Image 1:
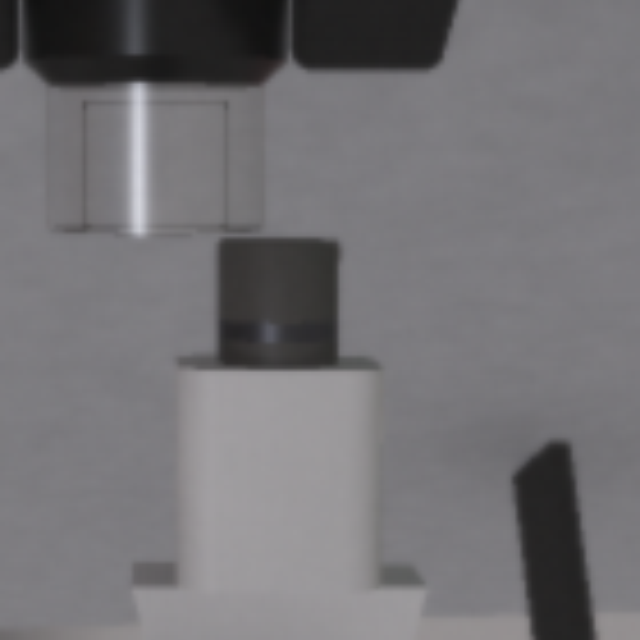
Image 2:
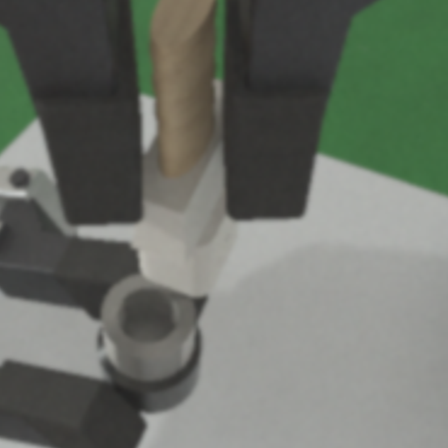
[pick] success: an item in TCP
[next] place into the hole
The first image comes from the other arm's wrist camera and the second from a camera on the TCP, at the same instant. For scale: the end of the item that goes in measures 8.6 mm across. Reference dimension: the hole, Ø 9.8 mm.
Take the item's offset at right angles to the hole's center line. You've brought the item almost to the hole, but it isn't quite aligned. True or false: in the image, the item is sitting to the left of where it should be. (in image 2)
False
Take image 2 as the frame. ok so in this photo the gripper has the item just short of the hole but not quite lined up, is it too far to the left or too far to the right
too far to the right
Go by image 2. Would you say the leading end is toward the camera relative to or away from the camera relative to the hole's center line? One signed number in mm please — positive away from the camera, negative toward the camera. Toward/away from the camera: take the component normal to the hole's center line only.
+6.5
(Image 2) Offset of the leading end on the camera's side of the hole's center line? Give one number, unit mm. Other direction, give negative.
-6.5
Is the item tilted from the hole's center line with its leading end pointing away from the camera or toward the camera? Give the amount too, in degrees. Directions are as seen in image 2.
toward, 1°
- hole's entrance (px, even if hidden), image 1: x=155, y=228
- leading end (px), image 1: x=278, y=239
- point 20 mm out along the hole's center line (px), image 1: x=155, y=518
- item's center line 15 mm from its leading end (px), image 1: x=276, y=451
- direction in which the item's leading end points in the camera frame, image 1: [0.00, -1.00, -0.04]
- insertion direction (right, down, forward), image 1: [0.00, -1.00, -0.08]
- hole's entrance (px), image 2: x=148, y=315
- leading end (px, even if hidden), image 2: x=190, y=276
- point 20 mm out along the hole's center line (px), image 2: x=145, y=255
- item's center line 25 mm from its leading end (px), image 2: x=188, y=192
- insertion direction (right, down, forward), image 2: [0.00, 0.42, 0.91]
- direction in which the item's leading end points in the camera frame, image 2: [0.03, 0.43, 0.90]
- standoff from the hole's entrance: 0.9 mm
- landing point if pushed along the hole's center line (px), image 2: x=190, y=278
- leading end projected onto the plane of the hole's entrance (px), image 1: x=278, y=226
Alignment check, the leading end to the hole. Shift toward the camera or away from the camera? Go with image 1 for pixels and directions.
toward
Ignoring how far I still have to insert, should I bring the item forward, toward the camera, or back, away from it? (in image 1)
I should bring it forward.
